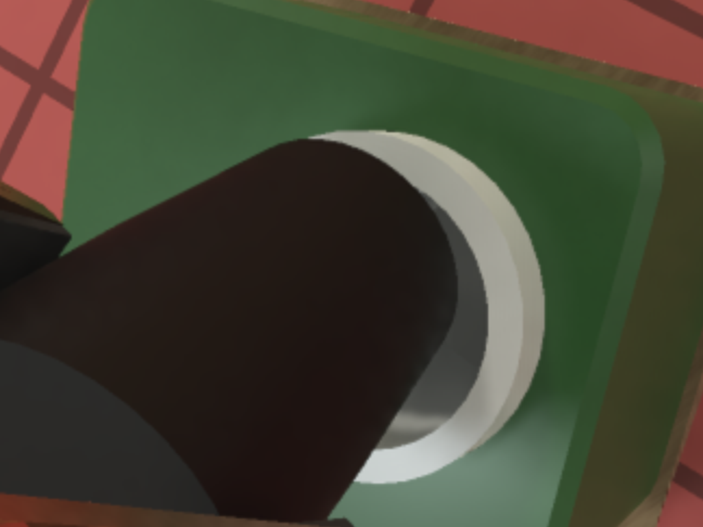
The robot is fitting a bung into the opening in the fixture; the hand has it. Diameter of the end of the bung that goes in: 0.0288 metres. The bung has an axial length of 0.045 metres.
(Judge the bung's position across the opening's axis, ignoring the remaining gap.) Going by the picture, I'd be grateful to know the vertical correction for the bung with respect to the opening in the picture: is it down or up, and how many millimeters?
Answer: Down, 5 mm
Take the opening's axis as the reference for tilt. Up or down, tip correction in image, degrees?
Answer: Down 18.5°
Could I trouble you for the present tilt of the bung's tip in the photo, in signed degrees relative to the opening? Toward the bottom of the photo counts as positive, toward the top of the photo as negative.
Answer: -18.5°
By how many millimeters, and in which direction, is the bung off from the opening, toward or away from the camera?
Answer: 1 mm toward the camera
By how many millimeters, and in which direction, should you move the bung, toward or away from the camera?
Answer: 1 mm away from the camera
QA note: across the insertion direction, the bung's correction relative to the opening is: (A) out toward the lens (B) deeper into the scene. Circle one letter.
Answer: B
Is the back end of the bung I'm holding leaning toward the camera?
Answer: No.
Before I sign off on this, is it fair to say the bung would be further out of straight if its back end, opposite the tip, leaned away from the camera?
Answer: Yes
